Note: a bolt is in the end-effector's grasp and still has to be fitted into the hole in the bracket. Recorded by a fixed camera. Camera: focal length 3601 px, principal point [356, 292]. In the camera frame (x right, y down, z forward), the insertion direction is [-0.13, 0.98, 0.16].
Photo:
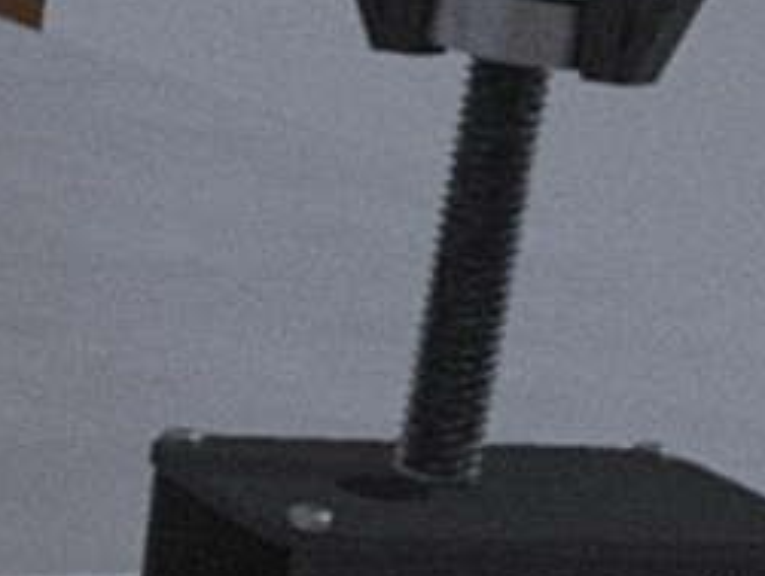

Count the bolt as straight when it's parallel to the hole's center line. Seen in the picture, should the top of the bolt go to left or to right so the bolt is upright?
left
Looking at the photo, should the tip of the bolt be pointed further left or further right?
It should be pointed further right.
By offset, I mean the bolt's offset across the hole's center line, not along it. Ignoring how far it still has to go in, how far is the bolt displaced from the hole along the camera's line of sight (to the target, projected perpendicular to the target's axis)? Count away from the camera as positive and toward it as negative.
+11 mm
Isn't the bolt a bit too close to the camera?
No
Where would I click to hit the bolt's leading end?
[434, 475]
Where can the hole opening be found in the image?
[384, 489]
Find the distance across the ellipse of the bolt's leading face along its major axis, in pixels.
86
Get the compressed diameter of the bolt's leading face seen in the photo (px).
20
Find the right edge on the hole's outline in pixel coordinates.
[433, 495]
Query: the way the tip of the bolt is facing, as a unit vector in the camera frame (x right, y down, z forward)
[-0.17, 0.97, 0.18]
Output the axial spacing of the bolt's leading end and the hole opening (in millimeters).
0
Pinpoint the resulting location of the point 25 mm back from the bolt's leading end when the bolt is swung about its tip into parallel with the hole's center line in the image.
[459, 290]
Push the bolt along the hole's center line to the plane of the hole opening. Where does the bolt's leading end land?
[434, 478]
